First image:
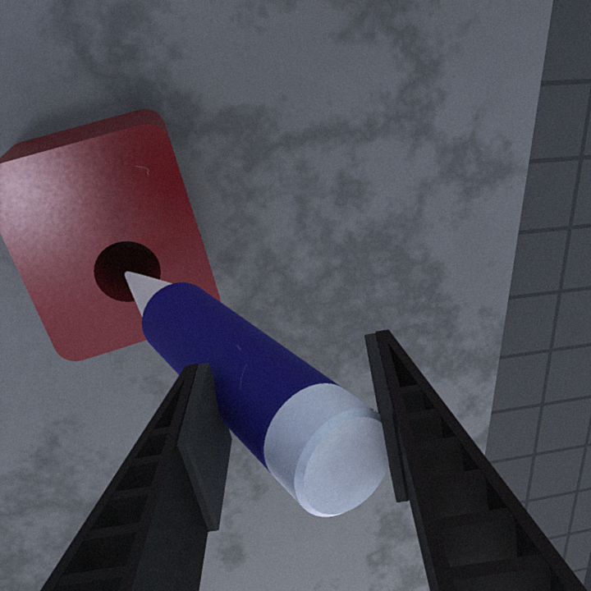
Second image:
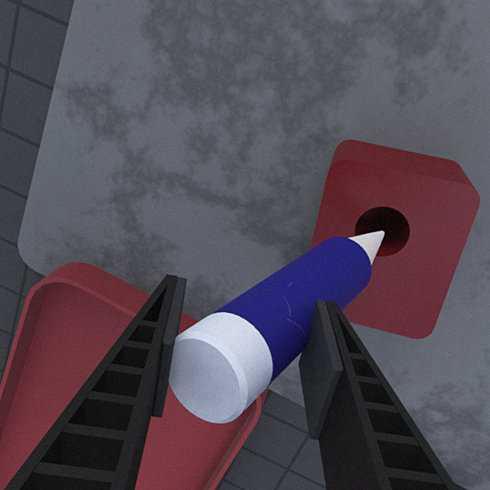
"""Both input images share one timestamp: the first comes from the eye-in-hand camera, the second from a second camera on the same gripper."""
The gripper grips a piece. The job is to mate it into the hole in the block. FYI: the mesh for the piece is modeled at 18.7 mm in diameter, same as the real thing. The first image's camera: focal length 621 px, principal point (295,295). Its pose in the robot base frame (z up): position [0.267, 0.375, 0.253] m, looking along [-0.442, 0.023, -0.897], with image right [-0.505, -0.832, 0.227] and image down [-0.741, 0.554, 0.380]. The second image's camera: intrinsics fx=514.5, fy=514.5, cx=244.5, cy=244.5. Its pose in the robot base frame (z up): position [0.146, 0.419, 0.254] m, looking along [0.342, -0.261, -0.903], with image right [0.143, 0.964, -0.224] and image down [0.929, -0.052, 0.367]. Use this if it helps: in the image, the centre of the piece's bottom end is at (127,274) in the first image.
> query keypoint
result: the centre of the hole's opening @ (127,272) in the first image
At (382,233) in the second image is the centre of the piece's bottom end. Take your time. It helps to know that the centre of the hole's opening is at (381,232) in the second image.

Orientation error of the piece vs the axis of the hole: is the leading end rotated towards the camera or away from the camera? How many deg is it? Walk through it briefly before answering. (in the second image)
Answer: Leading end at (382,233)
50 mm back along its center line: (331,274)
If it were straight, that would be at (385,295)
The difference has a component of 18.1 px towards the camera
At about 3.18 px/mm, that's 18.1 / 3.18 = 5.7 mm
Its tail end leans asin(5.7 / 50) = 7° that way, so its leading end points away from the camera
=> 7° away

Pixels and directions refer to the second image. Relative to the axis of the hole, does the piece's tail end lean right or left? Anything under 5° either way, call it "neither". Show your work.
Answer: Leading end at (382,233)
50 mm back along its center line: (331,274)
If it were straight, that would be at (385,295)
The difference has a component of 52.4 px left
At about 3.6 px/mm, that's 52.4 / 3.6 = 14.6 mm
Its tail end leans asin(14.6 / 50) = 17° that way, so its leading end points right
=> Left

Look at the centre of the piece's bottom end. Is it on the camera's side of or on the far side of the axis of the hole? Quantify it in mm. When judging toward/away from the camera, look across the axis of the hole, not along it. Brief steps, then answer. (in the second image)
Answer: The second image: leading end at (382,233), hole at (381,232)
The first image: leading end at (127,274), hole at (127,272)
Let g be the gap along the axis, d the offset away from the second image's camera, and s the offset to the right in the second image
s ≈ 0.1 mm
In the second image it looks 0.5 mm out along the axis: 0.34 g + 0.94 d = 0.5
In the first image it looks 0.7 mm out along the axis: 0.35 g - 0.73 d + 0.59 s = 0.7
Solving: g = 1.7 mm, d = -0.1 mm
=> 0.1 mm to the camera's side
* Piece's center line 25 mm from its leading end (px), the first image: (155,298)
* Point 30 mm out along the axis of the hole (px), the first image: (126,311)
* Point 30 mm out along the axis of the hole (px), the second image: (383,264)
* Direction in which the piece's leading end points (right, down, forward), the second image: [0.51, -0.26, 0.82]
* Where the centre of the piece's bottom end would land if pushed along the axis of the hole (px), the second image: (382,231)
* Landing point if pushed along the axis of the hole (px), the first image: (127,272)

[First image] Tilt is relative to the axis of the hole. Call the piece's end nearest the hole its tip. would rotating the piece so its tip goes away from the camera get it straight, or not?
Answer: no

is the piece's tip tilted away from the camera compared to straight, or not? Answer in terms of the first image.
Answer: yes
